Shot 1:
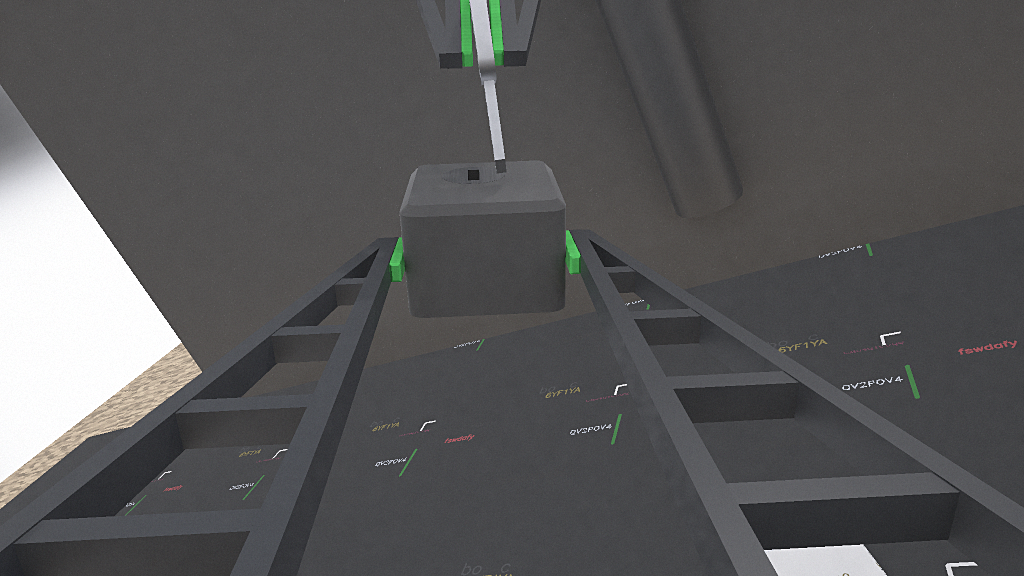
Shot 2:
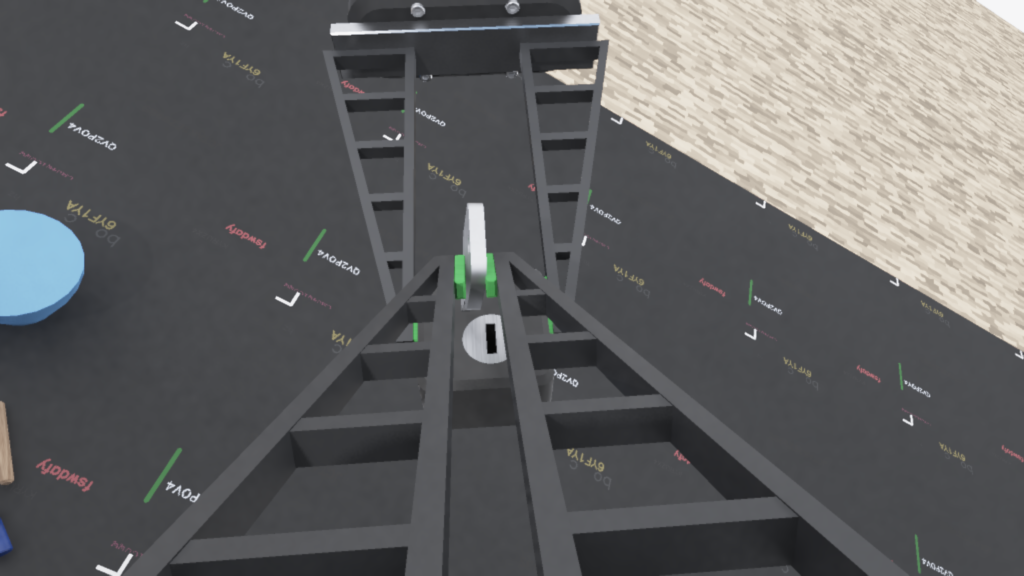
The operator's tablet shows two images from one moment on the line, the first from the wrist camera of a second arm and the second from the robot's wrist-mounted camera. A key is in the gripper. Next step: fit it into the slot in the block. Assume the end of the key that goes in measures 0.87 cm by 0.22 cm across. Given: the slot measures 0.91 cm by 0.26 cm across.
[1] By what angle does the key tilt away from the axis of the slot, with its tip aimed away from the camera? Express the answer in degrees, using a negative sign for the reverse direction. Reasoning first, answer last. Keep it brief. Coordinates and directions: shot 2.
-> If it were straight, the key would be seen about 34° from end-on
It's seen about 23° from end-on
Its rear end leans 34 - 23 = 11° towards the camera, so its tip points away from the camera
Answer: 11
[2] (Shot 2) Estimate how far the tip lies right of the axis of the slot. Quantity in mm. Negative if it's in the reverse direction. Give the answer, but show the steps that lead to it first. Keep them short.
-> Tip at x=465, y=307, slot at x=491, y=338
Gap along the axis ≈ 2.5 mm
Pushed straight in, it lands at x=465, y=312
Its miss has a component of 23.7 px left
Scale that way ≈ 3.84 px/mm
Offset = 23.7 / 3.84 = 6.2 mm
Answer: -6.2
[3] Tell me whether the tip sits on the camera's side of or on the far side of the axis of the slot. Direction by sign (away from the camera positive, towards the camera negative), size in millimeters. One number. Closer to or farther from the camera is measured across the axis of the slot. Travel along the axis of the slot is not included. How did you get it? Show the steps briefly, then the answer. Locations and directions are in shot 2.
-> Shot 2: tip at x=465, y=307, slot at x=491, y=338
Shot 1: tip at x=501, y=172, slot at x=473, y=175
Let g be the gap along the axis, d the offset away from shot 2's camera, and s the offset to the right in shot 2
s ≈ -6.2 mm
In shot 2 it looks 8.3 mm out along the axis: 0.52 g + 0.85 d + 0.03 s = 8.3
In shot 1 it looks 0.3 mm out along the axis: 0.97 g - 0.26 d = 0.3
Solving: g = 2.6 mm, d = 8.4 mm
Answer: 8.4
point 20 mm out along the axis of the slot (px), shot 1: x=469, y=85
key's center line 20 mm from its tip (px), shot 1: x=488, y=78
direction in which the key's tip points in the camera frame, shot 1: [0.14, 0.96, 0.22]
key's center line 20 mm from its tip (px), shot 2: x=471, y=274
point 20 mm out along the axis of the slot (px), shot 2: x=489, y=293
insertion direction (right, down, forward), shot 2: [0.00, 0.58, 0.82]
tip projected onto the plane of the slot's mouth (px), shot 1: x=501, y=183
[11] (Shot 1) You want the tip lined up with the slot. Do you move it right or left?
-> left
